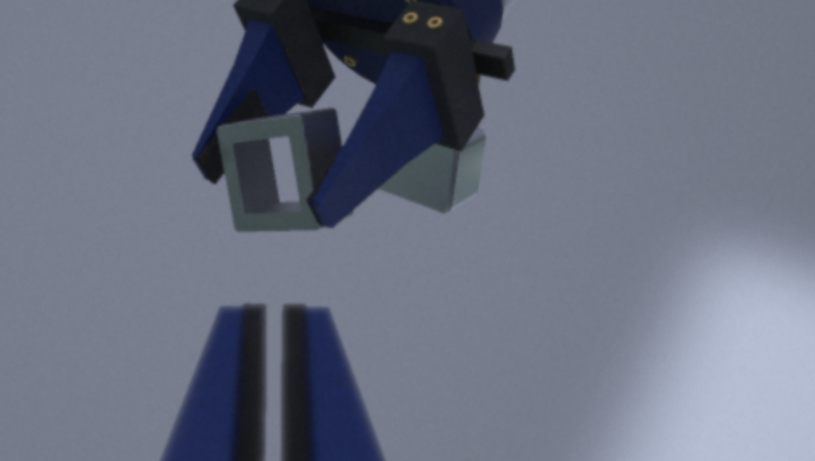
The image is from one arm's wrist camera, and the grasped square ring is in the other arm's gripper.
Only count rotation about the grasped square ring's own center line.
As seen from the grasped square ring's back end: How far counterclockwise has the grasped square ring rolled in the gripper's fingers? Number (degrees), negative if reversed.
-20.1

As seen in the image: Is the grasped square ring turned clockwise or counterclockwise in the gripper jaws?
counterclockwise

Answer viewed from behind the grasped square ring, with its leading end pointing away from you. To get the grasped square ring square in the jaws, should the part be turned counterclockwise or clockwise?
counterclockwise

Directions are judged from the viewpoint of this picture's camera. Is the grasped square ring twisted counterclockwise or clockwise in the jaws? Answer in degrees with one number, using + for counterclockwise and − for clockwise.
20.1
